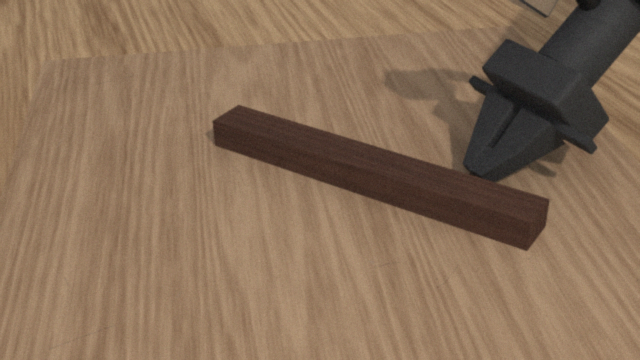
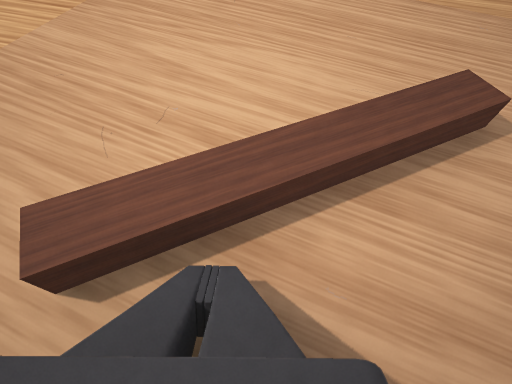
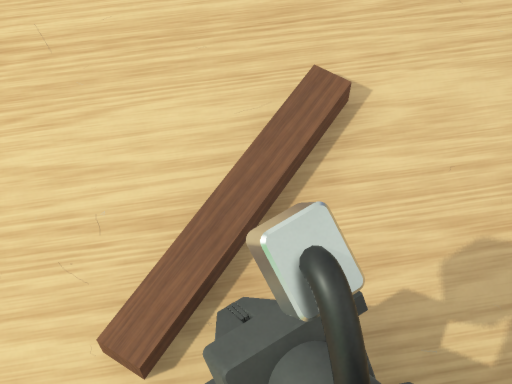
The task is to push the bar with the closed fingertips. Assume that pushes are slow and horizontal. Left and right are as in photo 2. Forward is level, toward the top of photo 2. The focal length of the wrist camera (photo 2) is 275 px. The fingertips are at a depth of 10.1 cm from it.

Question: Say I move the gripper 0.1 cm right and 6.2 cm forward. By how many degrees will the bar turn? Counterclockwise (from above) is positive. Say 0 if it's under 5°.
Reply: -19

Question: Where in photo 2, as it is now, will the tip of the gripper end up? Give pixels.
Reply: (225, 154)

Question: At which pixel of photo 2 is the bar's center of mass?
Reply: (304, 158)

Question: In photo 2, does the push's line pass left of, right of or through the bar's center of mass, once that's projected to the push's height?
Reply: Left of it

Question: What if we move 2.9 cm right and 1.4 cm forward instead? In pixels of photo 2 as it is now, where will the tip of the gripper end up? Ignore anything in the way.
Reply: (288, 246)

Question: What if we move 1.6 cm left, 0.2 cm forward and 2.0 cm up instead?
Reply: (155, 254)

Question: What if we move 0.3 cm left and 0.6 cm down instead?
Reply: (206, 285)

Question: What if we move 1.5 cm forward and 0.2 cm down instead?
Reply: (216, 244)
